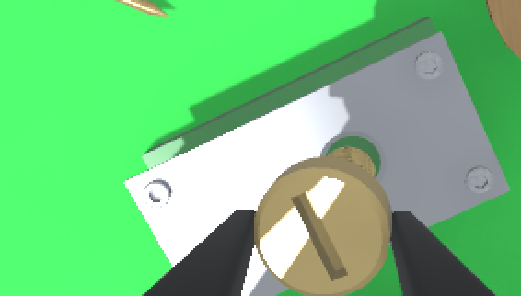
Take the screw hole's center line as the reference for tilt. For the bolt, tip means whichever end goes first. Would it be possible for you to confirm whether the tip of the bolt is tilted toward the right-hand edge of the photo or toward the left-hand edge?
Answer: It is tilted toward the right-hand edge.
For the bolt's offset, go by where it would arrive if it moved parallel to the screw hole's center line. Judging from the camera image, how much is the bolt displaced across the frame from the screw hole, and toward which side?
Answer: 1.1 mm toward the left
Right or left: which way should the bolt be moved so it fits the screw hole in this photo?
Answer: right
